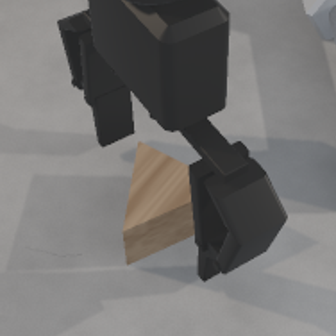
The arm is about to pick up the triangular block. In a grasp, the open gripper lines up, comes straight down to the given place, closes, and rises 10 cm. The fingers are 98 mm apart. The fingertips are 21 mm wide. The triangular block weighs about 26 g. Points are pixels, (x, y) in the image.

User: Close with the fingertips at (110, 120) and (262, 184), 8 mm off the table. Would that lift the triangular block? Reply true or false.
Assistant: false
